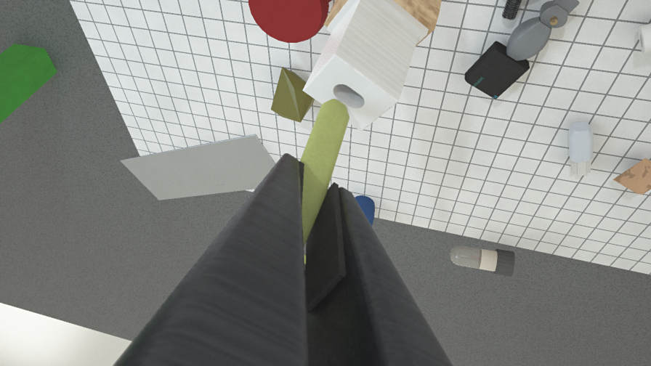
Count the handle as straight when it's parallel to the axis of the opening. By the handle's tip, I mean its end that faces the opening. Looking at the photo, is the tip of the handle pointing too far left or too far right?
It's pointing too far left.
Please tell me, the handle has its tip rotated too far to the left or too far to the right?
Too far to the left.
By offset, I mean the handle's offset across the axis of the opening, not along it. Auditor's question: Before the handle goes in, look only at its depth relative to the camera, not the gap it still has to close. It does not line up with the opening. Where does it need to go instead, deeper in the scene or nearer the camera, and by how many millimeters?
Nearer the camera, 4 mm
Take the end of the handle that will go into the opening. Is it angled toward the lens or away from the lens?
Away from the lens
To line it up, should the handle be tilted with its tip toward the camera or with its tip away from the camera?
Tilt it 6° with its tip toward the camera.
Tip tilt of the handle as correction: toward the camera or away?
As correction, the tip should be tilted 6° toward the camera.
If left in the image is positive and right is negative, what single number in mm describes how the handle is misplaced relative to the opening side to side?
+2 mm
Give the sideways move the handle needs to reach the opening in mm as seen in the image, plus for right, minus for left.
+2 mm
